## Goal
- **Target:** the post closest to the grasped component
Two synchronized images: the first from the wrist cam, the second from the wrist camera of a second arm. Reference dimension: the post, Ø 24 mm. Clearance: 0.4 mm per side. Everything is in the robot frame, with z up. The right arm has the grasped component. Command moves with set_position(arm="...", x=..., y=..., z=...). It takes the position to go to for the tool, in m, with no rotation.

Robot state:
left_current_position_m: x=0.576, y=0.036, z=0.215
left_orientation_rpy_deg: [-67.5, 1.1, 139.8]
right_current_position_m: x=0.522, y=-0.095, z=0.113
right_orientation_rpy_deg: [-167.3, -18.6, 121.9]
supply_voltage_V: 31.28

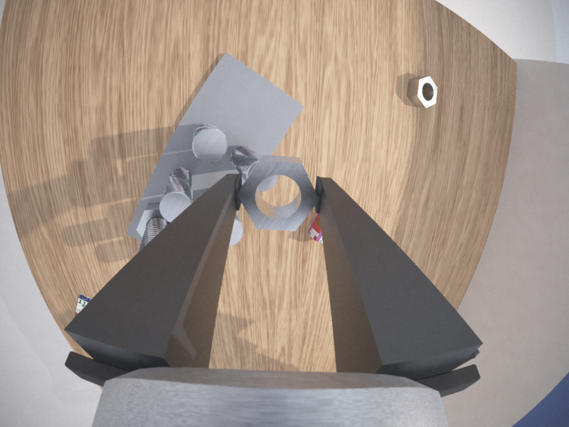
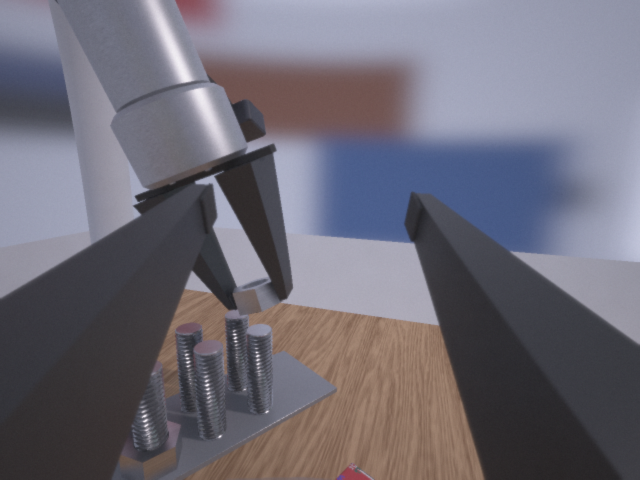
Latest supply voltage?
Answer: 31.28 V
